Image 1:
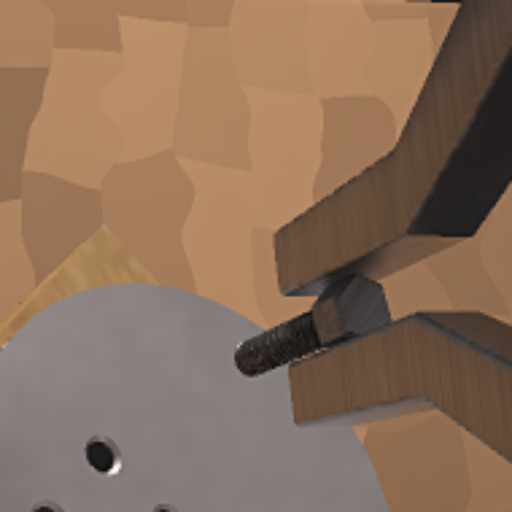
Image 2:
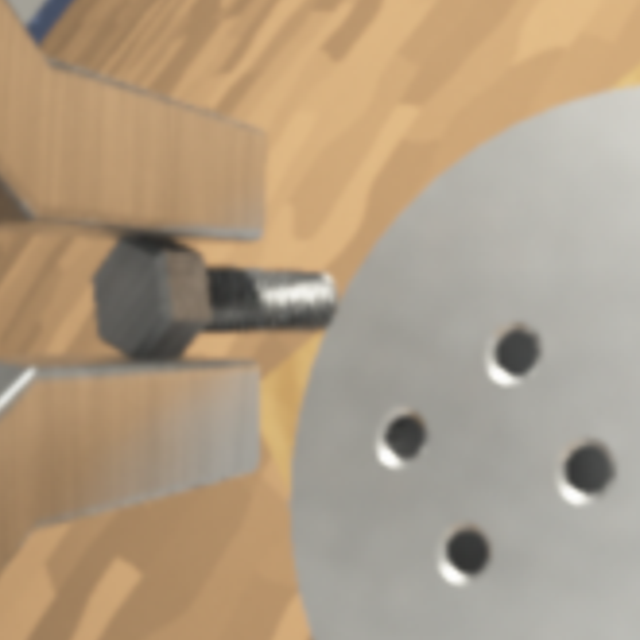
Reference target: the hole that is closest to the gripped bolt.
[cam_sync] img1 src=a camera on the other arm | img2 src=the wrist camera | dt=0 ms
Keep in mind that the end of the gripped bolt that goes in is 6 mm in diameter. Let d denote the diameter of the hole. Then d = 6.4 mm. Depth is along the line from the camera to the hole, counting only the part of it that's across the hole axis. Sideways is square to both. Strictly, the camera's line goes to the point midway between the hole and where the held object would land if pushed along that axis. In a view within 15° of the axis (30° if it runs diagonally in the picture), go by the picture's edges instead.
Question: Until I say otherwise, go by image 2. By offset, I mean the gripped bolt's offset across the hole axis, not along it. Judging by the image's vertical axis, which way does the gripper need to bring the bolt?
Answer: Up
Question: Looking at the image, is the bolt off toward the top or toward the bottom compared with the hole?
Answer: It's off toward the bottom of the image.
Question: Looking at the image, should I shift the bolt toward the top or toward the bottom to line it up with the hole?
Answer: Shift it toward the top of the image.
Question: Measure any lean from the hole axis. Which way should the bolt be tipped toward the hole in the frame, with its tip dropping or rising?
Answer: dropping
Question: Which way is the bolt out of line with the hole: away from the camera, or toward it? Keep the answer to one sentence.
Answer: It is out of line away from the camera.
